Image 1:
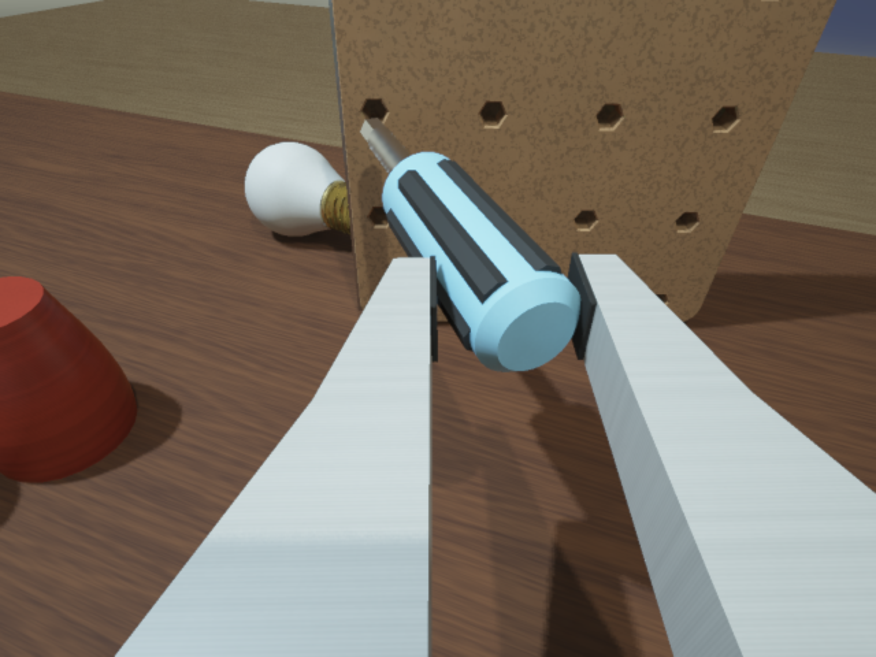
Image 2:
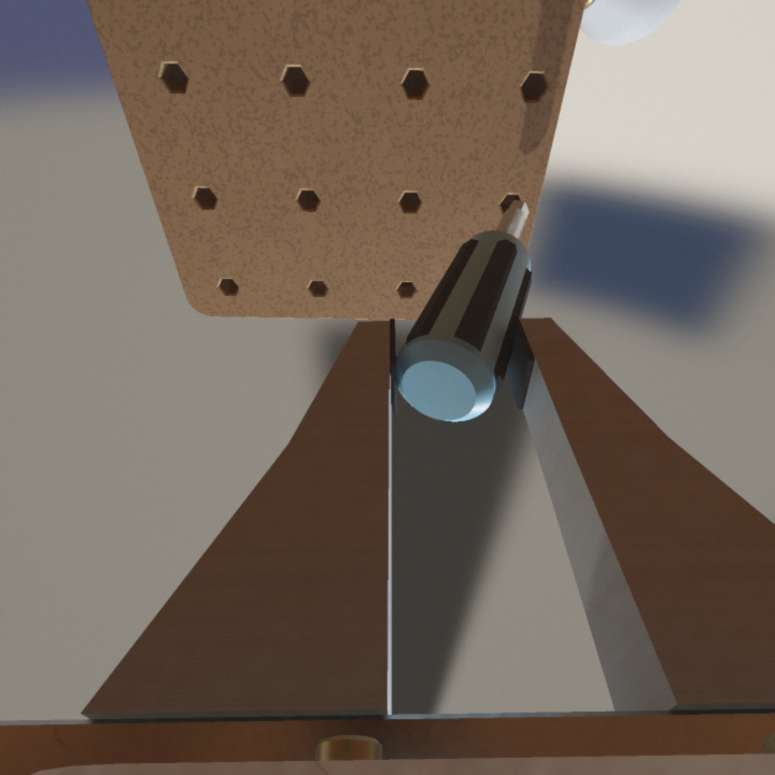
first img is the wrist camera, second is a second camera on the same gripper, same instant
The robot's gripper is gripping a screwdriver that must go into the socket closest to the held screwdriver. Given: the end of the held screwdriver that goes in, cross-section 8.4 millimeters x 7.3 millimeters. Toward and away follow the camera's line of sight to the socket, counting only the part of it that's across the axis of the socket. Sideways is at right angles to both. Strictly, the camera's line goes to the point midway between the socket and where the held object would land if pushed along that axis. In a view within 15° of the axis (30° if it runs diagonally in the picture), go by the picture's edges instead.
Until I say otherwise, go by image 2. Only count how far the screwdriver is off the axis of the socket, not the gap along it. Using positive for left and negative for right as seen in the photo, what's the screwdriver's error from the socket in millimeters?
-1.1 mm
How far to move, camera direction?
1.7 mm away from the camera.
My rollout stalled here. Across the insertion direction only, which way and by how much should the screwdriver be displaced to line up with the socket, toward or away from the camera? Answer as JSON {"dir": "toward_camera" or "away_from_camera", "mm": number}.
{"dir": "away_from_camera", "mm": 1.7}
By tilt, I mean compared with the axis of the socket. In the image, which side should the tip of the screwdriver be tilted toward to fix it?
Left
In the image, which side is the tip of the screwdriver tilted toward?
Right
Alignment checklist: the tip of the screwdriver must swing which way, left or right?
left
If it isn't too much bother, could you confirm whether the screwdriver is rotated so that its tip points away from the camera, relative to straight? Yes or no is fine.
Yes
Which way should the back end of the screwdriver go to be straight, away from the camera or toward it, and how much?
Away from the camera, 13.2 degrees.
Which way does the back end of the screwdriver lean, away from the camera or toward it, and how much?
Toward the camera, 13.2 degrees.
